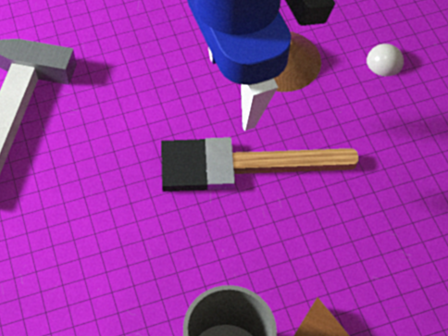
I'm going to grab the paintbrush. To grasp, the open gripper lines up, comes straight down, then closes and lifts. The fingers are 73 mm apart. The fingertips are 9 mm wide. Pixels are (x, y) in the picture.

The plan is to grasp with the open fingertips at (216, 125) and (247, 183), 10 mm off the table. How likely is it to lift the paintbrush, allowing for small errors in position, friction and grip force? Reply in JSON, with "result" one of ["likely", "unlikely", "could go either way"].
{"result": "could go either way"}
